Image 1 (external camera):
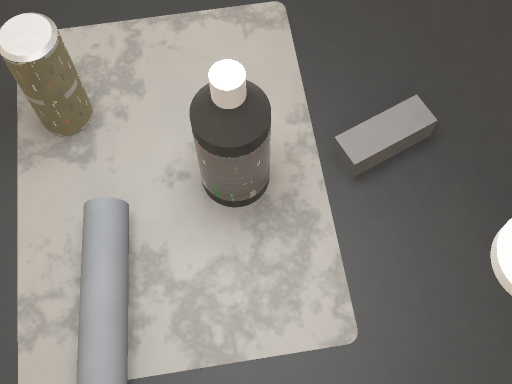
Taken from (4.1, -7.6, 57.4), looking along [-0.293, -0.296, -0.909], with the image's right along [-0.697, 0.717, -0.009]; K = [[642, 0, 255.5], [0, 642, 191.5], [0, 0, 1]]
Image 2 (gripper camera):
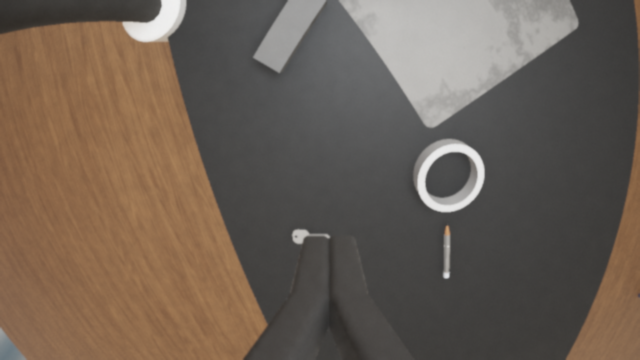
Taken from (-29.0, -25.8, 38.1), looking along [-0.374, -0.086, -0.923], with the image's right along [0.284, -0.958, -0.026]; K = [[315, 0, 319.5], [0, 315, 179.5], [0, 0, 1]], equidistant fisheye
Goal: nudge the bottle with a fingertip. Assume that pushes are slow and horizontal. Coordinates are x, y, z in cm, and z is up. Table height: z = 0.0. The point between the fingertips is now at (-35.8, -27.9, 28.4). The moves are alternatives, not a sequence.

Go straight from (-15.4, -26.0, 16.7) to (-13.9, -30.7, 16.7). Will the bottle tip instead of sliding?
Yes.

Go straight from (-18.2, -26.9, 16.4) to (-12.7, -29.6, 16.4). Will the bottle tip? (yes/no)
yes
